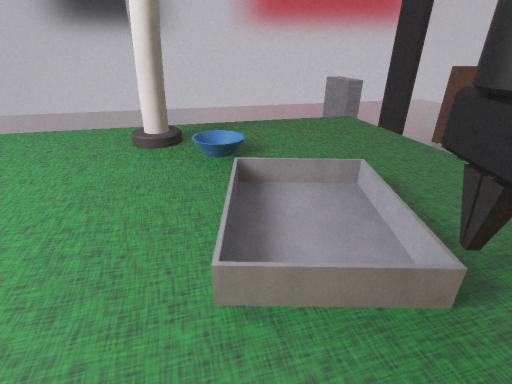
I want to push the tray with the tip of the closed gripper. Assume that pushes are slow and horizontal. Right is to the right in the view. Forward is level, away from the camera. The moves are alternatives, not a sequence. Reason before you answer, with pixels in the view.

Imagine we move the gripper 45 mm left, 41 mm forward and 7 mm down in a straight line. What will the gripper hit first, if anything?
Path of the gripper's tip: (469, 247) to (387, 226)
Height above the table: 23 mm to 15 mm
After 33 mm, a finger hits the tray at (424, 224).
Answer: The tray

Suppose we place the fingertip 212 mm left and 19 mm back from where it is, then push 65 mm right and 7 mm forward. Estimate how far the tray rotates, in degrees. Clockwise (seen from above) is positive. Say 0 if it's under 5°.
Center of mass: (310, 217)
Path: (189, 260) to (279, 255)
Looking along the push, its line passes 71 mm right of the center of mass.
Pushing on the right turns it counterclockwise.
Answer: -16

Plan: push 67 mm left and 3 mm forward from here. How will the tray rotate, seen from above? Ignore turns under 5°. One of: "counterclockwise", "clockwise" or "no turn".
Center of mass: (310, 217)
Path: (469, 247) to (380, 244)
Looking along the push, its line passes 60 mm left of the center of mass.
Pushing on the left turns it clockwise.
Answer: clockwise

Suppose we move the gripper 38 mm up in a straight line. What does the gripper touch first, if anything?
Path of the gripper's tip: (469, 247) to (486, 203)
Height above the table: 23 mm to 61 mm
Nothing is in the way.
Answer: Nothing

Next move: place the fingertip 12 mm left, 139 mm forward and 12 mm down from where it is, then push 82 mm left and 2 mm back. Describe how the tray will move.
Center of mass: (310, 217)
Path: (381, 185) to (314, 185)
Looking along the push, its line passes 72 mm right of the center of mass.
Pushing on the right turns it counterclockwise.
Answer: It slides, and turns counterclockwise by about 25° (seen from above).

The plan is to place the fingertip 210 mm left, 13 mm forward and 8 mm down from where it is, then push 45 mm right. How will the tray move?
Center of mass: (310, 217)
Path: (200, 242) to (255, 243)
Looking along the push, its line passes 51 mm right of the center of mass.
Pushing on the right turns it counterclockwise.
Answer: It slides, and turns counterclockwise by about 10° (seen from above).

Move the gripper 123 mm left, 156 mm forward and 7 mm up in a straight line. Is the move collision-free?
Path of the gripper's tip: (469, 247) to (289, 164)
Height above the table: 23 mm to 30 mm
After 39 mm, a finger hits the tray at (418, 217).
Answer: No

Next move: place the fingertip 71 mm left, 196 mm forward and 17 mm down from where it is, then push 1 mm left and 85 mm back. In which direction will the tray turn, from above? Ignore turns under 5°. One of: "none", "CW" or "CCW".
Center of mass: (310, 217)
Path: (322, 171) to (337, 199)
Looking along the push, its line passes 38 mm left of the center of mass.
Pushing on the left turns it clockwise.
Answer: CW
